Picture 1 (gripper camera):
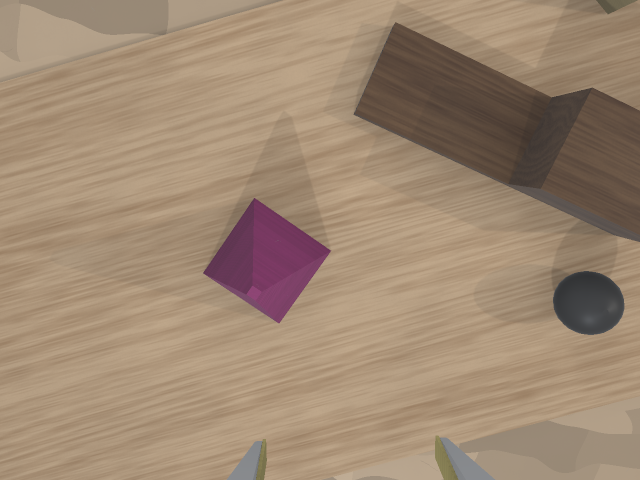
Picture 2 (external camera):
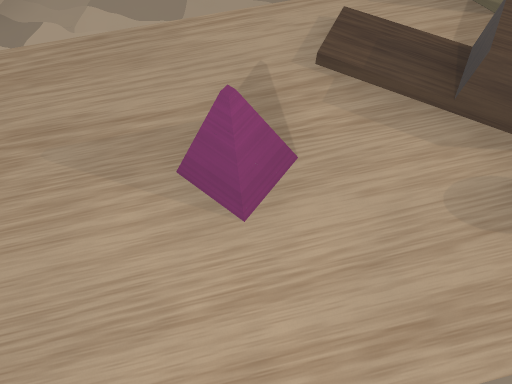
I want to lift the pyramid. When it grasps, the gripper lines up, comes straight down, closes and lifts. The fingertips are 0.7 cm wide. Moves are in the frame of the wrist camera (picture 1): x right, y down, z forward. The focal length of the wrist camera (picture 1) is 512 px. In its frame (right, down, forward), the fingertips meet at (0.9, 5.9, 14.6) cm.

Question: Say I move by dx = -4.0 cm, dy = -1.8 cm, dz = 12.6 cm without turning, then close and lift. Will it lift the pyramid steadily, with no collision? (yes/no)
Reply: no

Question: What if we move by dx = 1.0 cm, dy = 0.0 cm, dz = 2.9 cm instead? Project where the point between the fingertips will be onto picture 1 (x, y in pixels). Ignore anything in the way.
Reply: (375, 413)

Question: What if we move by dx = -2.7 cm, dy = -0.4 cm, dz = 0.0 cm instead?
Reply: (257, 433)
